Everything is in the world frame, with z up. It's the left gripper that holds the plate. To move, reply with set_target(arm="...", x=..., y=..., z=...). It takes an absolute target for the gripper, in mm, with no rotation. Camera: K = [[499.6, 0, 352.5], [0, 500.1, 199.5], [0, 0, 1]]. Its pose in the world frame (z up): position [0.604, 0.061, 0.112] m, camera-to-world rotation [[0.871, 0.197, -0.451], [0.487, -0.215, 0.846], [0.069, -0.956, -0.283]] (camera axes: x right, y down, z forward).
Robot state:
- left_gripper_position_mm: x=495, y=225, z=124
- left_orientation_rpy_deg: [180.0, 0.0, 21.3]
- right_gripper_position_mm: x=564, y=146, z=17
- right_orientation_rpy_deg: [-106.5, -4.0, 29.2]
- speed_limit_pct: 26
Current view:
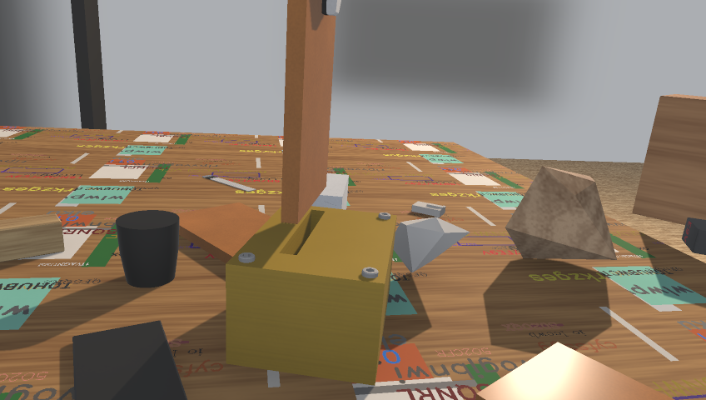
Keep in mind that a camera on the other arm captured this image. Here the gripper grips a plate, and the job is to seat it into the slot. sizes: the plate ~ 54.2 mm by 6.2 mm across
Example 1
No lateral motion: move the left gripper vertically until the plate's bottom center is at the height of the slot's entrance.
set_target(arm="left", x=495, y=225, z=112)

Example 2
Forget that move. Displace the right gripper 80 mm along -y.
set_target(arm="right", x=564, y=66, z=17)
